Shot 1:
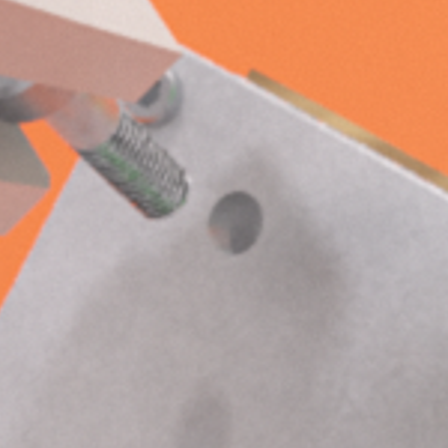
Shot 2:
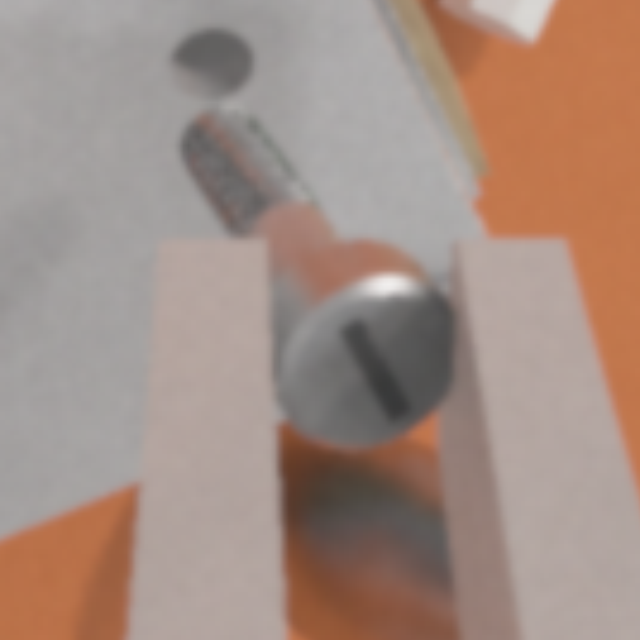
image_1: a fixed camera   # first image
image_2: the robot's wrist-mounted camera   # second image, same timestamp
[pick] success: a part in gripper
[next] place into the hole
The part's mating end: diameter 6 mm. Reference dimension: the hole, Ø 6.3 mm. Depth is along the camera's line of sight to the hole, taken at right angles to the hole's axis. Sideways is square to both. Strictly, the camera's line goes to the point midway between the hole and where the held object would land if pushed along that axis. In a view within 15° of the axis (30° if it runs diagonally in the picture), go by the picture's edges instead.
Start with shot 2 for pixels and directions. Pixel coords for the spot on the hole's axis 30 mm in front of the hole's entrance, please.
[266, 336]

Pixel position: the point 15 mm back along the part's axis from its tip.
[292, 248]

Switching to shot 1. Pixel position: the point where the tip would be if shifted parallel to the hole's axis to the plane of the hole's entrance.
[225, 220]

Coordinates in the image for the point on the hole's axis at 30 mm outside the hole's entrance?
[52, 144]

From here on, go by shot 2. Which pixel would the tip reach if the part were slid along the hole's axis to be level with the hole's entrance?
[202, 54]

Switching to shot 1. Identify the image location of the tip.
[163, 193]

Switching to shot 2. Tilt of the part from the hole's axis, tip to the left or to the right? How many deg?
12° left

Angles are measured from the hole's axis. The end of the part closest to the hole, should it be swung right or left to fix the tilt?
It should be swung right.

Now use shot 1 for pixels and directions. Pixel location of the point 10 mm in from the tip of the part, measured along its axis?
[112, 142]

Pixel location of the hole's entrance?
[235, 223]

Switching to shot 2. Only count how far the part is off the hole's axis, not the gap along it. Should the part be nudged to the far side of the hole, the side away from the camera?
Yes

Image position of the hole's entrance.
[211, 64]

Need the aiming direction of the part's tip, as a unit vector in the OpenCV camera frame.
[-0.31, -0.36, 0.88]

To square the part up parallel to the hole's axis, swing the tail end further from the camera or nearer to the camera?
further

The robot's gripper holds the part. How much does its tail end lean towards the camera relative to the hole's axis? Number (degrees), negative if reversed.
6

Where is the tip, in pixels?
[219, 141]
